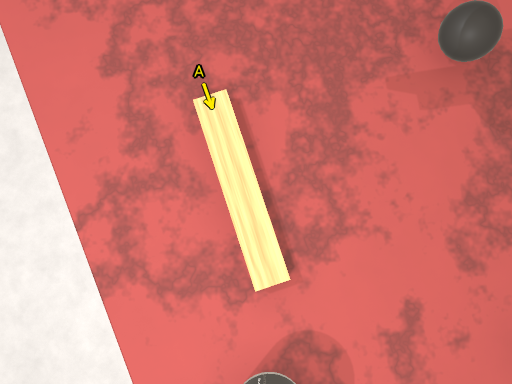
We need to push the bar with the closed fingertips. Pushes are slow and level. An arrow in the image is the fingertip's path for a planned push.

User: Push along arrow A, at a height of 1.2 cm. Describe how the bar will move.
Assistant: It slides along with almost no turn.
